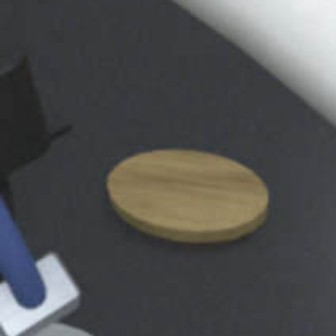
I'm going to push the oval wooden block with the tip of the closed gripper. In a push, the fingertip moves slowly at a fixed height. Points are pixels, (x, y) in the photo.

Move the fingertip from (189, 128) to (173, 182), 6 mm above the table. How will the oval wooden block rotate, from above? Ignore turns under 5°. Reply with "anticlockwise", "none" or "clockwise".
anticlockwise
